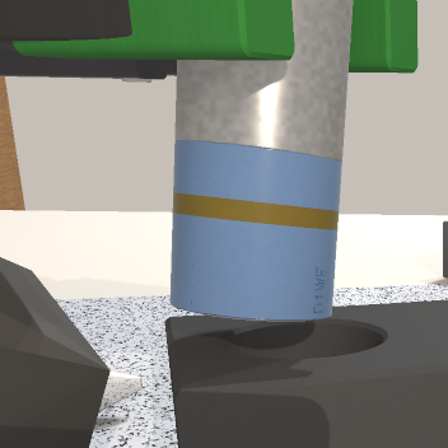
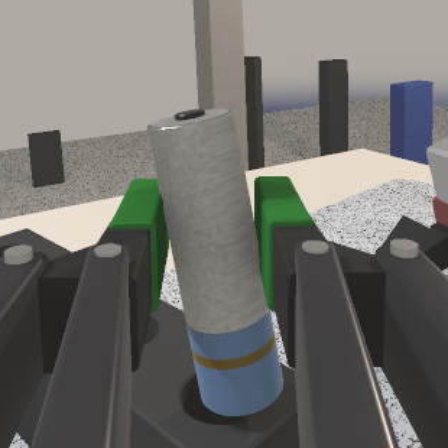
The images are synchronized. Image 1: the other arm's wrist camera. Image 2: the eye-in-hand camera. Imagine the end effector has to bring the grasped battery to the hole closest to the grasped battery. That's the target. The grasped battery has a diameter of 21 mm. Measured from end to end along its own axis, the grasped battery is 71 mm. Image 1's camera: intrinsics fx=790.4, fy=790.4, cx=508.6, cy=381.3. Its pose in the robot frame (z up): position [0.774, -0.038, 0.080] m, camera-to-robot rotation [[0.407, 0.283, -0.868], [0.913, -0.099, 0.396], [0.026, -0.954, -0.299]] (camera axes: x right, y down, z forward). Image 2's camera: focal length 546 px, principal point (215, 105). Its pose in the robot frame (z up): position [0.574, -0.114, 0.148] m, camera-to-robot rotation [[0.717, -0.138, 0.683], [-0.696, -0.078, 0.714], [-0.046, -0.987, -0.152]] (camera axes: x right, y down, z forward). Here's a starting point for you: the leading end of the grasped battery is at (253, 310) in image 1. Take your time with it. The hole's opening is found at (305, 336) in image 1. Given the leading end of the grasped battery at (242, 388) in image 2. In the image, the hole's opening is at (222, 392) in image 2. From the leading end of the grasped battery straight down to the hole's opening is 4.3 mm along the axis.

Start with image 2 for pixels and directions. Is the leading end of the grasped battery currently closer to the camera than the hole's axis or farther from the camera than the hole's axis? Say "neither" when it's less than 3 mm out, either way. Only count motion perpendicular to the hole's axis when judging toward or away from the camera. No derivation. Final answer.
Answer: closer
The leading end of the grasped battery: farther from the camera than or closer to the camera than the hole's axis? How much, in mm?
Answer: 5 mm closer
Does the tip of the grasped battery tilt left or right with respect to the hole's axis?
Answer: right
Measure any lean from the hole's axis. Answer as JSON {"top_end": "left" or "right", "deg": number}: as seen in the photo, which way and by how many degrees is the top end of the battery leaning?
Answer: {"top_end": "left", "deg": 8}
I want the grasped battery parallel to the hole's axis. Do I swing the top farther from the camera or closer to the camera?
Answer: closer
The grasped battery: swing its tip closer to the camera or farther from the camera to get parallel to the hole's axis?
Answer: farther
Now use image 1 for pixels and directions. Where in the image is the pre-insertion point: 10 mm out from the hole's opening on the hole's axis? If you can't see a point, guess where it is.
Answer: (301, 266)
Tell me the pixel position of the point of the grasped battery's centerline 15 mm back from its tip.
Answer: (258, 199)
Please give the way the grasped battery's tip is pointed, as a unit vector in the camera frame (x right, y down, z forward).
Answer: [-0.11, 0.98, 0.18]
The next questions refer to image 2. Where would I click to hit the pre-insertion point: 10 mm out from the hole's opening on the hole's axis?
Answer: (221, 357)
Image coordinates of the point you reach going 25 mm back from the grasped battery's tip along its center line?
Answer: (224, 295)
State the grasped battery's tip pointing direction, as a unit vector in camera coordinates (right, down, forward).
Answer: [0.18, 0.98, 0.11]
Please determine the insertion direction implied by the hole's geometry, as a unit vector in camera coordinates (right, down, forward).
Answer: [0.05, 0.99, 0.15]
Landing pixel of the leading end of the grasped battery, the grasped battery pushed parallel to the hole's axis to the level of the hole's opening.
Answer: (242, 403)
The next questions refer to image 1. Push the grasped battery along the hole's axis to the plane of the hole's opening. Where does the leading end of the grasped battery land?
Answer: (255, 341)
